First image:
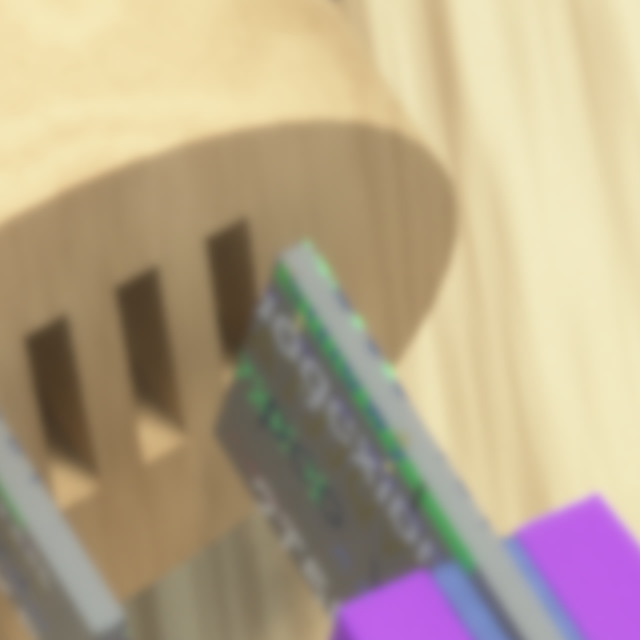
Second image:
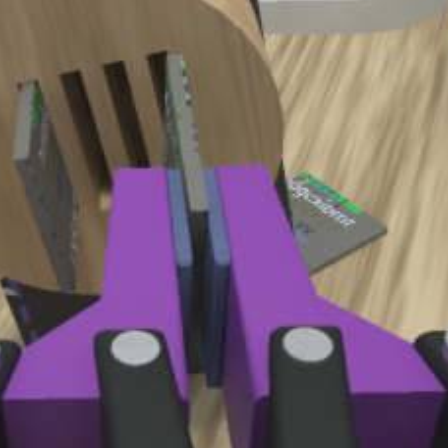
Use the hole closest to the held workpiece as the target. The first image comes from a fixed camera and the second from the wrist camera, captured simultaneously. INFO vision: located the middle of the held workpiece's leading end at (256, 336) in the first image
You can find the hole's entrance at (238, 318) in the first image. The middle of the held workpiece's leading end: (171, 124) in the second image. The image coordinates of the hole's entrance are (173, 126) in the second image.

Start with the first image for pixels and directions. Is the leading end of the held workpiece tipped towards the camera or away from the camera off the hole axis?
Towards

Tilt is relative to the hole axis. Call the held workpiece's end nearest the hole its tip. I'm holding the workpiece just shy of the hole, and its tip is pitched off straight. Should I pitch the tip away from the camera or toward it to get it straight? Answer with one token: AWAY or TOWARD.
AWAY

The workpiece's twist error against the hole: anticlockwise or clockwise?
The twist error is clockwise.

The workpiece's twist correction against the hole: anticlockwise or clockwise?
The twist correction is anticlockwise.

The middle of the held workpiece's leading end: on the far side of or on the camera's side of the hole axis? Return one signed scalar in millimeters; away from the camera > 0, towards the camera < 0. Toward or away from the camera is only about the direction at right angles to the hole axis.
-2.0
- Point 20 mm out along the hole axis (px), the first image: (401, 565)
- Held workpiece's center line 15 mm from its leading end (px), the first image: (380, 531)
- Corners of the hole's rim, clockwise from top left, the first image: (204, 238), (248, 214), (271, 393), (230, 416)
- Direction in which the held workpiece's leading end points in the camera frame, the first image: [-0.52, -0.79, 0.33]
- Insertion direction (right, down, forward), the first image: [-0.52, -0.75, 0.42]
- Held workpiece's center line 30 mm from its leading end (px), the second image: (193, 270)
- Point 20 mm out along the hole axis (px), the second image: (183, 205)
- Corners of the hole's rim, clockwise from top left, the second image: (145, 55), (167, 50), (198, 190), (179, 194)
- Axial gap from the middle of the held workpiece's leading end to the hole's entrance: 2.7 mm
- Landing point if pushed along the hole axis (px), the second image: (170, 114)
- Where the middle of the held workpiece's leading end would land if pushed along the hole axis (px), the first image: (235, 304)

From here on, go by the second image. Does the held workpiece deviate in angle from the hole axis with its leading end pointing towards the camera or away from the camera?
Towards

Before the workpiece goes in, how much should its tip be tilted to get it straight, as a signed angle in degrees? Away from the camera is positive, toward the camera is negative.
+5.8°
